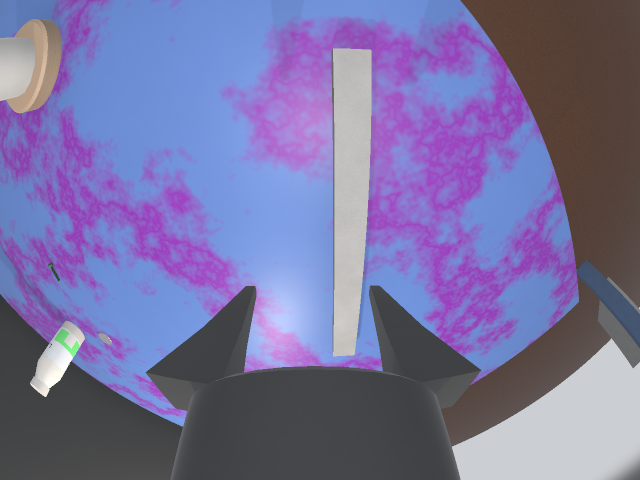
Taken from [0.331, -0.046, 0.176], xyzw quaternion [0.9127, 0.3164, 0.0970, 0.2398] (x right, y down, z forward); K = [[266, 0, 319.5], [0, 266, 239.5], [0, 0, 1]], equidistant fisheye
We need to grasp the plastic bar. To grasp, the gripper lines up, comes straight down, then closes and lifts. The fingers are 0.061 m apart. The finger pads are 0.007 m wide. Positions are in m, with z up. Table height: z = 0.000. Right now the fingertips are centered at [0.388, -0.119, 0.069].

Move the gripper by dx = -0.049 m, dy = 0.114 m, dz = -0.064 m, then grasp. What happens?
It's held firmly, and lifts cleanly.

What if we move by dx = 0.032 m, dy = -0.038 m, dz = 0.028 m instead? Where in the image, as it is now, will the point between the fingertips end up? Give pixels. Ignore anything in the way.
[316, 383]

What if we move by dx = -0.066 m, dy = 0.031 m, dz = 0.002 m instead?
[233, 171]

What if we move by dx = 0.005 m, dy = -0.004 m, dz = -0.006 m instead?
[315, 290]

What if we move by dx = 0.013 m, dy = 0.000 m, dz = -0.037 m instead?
[327, 262]
